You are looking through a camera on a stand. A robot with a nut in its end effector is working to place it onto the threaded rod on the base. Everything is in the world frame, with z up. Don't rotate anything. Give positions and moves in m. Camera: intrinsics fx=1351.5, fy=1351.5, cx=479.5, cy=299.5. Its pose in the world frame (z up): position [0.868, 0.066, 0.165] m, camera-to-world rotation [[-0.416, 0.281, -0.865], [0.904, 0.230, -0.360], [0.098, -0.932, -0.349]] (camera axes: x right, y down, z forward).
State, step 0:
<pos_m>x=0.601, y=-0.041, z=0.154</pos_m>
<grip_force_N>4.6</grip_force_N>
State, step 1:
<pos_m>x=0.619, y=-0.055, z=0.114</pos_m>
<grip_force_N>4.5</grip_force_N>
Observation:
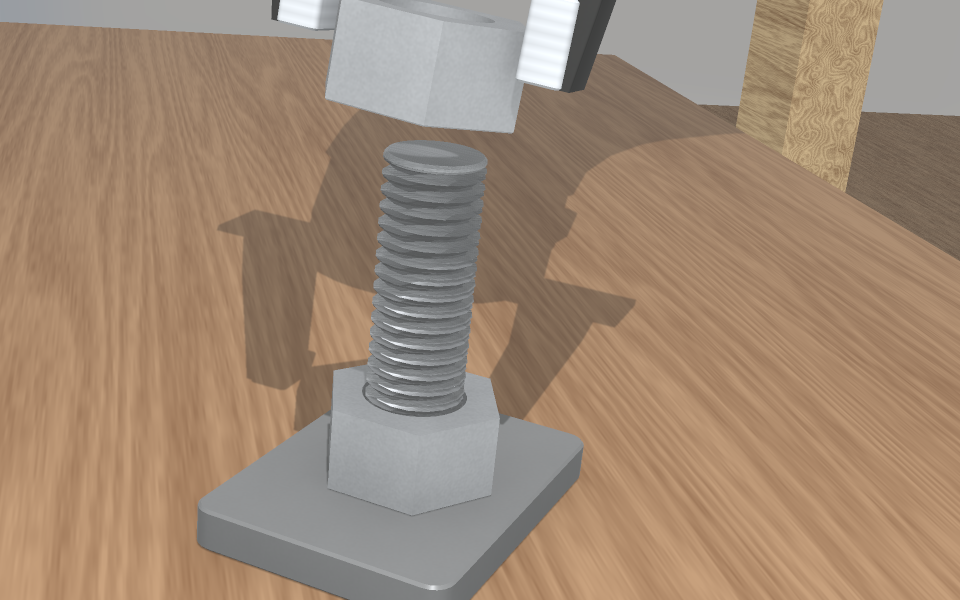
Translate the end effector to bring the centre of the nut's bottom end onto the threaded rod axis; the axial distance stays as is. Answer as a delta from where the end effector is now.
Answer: x=-0.015, y=-0.002, z=0.000

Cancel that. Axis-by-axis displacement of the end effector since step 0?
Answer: x=0.018, y=-0.014, z=-0.040
